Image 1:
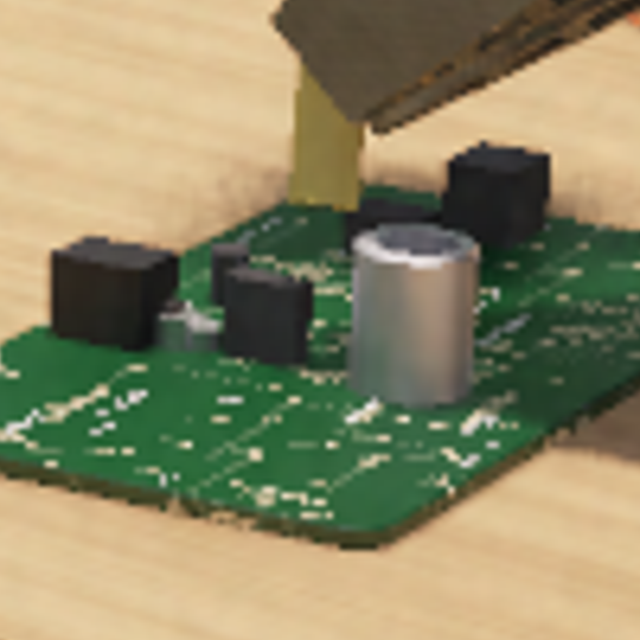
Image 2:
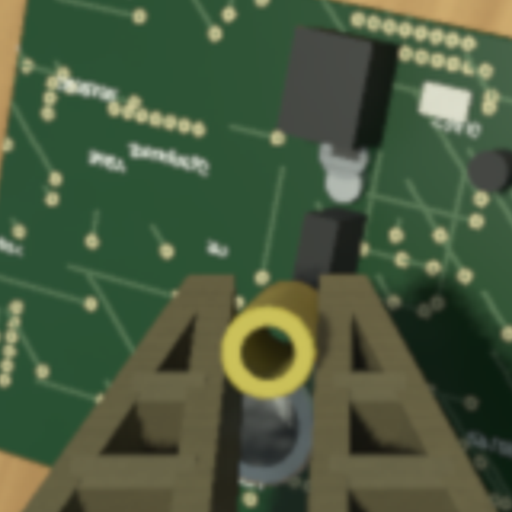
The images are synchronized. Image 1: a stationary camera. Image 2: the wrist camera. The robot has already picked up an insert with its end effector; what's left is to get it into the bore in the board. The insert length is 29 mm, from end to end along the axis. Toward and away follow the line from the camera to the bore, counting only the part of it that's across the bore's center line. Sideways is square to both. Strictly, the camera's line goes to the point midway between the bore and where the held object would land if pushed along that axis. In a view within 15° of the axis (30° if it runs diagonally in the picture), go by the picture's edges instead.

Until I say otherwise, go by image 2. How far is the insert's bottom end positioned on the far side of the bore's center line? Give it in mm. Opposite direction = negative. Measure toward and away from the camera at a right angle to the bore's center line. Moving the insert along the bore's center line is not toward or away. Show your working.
Image 2: tip at (289, 318), bore at (258, 424)
Image 1: tip at (323, 206), bore at (417, 242)
Let g be the gap along the axis, d the offset away from image 2's camera, and s the offset downward in image 2
s ≈ -8.2 mm
In image 2 it looks -7.1 mm out along the axis: 0.46 g + 0.89 d + 0.05 s = -7.1
In image 1 it looks 3.1 mm out along the axis: 0.96 g - 0.28 d + 0.06 s = 3.1
Solving: g = 1.3 mm, d = -8.2 mm
Final answer: -8.2
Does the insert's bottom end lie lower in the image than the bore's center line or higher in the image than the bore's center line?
higher
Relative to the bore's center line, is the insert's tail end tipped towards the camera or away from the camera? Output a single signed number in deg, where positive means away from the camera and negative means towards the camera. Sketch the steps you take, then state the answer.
If it were straight, the insert would be seen about 25° from end-on
It's seen about 6° from end-on
Its tail end leans 25 - 6 = 19° towards the camera, so its tip points away from the camera
Final answer: -19
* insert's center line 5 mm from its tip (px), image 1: (326, 157)
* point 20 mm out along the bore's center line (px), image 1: (427, 49)
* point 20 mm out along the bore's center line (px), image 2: (163, 470)
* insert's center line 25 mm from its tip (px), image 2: (271, 347)
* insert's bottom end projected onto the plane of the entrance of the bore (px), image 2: (295, 316)
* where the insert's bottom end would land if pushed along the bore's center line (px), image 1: (322, 219)
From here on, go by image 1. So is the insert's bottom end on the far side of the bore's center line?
yes
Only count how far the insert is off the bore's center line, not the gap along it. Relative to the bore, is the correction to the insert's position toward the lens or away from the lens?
Toward the lens
